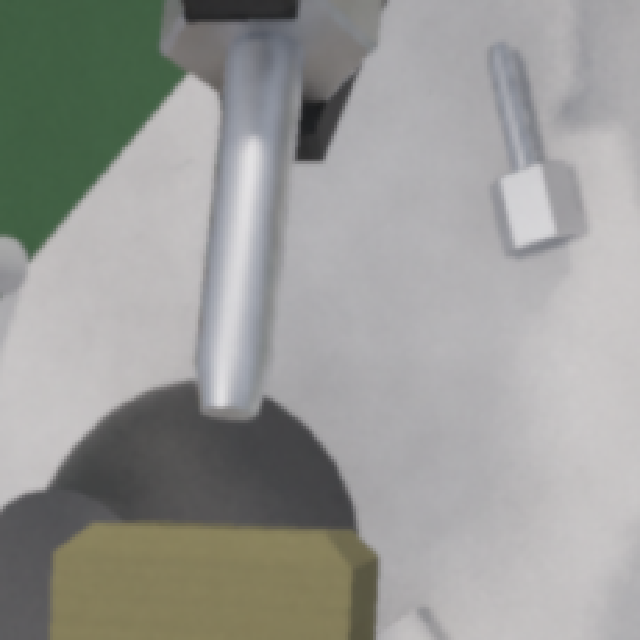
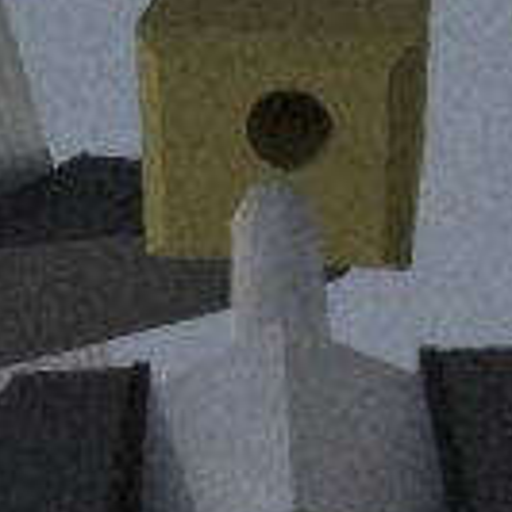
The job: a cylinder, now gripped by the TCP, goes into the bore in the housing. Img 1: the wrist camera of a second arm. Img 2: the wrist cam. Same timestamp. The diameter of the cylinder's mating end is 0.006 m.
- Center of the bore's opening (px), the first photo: (200,525)
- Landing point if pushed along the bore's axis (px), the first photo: (222,526)
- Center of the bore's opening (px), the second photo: (289,130)
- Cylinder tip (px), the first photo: (227,413)
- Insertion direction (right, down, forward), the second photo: [0.16, -0.45, 0.88]
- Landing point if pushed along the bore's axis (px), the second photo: (289,151)
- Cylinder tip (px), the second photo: (274,201)
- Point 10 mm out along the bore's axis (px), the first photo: (206,392)
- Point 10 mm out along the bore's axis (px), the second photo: (271,188)

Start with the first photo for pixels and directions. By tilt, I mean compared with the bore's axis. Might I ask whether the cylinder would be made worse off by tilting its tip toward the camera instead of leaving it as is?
Yes
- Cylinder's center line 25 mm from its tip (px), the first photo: (262,90)

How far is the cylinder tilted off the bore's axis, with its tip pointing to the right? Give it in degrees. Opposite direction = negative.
-3.5
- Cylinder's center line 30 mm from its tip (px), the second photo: (289,465)

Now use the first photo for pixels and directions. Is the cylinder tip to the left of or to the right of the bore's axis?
Right

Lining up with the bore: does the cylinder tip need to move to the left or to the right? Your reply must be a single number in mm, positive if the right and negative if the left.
-1.7

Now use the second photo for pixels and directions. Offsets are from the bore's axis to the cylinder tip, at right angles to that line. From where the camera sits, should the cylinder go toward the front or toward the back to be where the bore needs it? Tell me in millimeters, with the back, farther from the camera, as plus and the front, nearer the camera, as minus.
-1.7 mm

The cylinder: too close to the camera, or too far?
Too far
